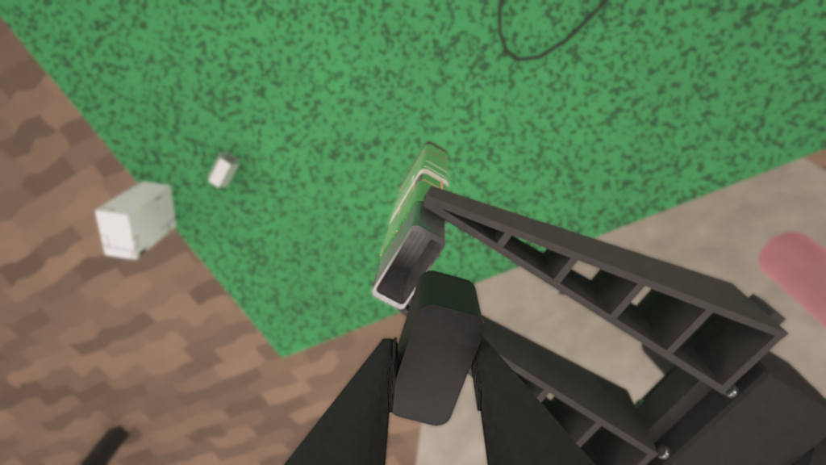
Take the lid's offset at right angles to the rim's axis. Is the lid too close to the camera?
No.
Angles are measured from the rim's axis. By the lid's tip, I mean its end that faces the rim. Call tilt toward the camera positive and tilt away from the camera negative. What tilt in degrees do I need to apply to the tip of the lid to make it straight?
+3°
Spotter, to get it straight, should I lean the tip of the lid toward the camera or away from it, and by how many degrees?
Toward the camera, 3°
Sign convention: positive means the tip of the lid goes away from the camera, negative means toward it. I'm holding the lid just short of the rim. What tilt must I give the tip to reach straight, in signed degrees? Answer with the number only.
-3
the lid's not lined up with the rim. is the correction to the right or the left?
to the left
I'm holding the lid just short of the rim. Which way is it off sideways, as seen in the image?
Right.
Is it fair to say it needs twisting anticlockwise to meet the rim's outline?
No
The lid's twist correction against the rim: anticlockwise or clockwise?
The twist correction is clockwise.
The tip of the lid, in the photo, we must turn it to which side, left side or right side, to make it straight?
right
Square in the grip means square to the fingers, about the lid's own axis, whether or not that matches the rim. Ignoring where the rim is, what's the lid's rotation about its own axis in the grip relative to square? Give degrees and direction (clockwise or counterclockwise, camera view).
18° clockwise
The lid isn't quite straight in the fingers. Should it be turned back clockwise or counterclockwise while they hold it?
It should be turned back counterclockwise, 18 degrees.
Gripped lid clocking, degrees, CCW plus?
-18°
